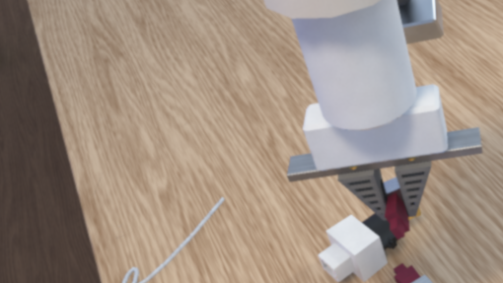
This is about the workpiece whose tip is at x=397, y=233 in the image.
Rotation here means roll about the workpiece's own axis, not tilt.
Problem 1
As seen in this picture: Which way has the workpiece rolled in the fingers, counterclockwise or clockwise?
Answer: Counterclockwise
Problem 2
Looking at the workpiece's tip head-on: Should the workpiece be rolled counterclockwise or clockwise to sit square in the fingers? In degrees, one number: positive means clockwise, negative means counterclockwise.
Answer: 18
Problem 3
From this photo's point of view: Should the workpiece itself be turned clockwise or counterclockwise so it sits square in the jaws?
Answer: Clockwise
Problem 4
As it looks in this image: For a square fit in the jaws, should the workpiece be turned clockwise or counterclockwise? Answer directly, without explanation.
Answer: Clockwise
